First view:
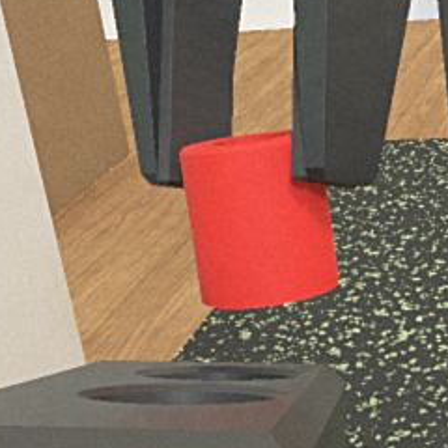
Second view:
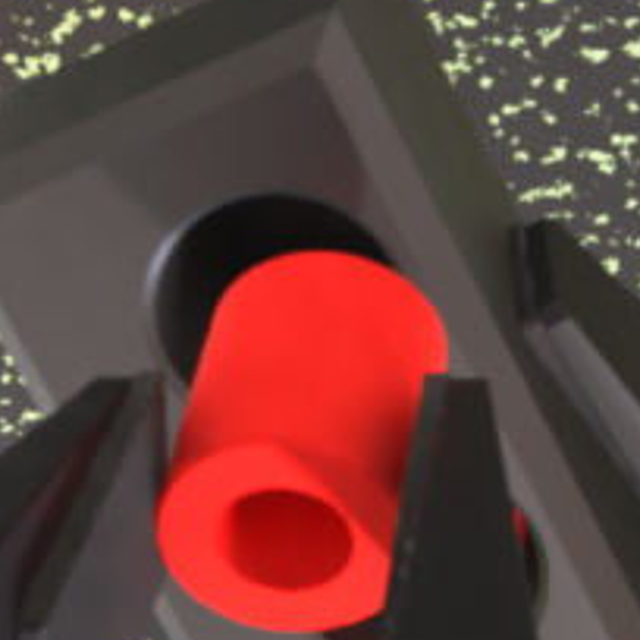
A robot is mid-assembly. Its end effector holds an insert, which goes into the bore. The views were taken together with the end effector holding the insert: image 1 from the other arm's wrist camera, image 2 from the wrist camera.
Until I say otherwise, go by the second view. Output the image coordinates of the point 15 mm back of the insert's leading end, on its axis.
(290, 514)

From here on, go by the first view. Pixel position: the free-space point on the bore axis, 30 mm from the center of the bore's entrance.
(227, 105)

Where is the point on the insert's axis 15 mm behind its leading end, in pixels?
(251, 157)

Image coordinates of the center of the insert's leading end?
(270, 290)

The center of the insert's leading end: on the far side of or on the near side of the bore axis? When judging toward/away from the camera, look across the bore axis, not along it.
near side

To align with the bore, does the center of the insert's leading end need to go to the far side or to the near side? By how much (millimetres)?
far side, 0.9 mm

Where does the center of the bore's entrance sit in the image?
(221, 372)

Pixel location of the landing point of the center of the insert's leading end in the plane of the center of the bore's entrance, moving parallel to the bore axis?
(268, 373)

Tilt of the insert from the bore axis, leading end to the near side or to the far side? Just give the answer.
far side

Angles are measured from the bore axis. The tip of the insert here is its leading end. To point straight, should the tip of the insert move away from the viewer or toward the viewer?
toward

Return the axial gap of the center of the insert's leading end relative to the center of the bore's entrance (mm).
9.2 mm

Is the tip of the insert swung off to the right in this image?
Yes.

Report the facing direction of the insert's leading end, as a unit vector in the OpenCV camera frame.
[0.13, 0.98, 0.12]

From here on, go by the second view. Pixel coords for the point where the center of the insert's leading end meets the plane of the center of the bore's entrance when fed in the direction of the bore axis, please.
(346, 289)

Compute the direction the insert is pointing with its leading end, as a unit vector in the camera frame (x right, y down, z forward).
[0.03, -0.46, 0.89]

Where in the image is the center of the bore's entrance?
(277, 316)

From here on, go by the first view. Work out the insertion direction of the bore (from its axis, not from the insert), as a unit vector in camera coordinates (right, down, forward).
[-0.01, 1.00, -0.09]

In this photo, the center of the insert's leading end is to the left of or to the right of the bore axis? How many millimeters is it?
right, 5.3 mm

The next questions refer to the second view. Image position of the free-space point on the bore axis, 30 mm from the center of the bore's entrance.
(193, 547)

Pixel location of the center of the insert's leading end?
(328, 346)

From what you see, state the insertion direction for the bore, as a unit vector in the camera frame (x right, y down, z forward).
[0.00, -0.22, 0.97]

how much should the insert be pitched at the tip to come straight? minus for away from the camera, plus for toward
-14°

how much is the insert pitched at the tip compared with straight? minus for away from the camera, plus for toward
+14°
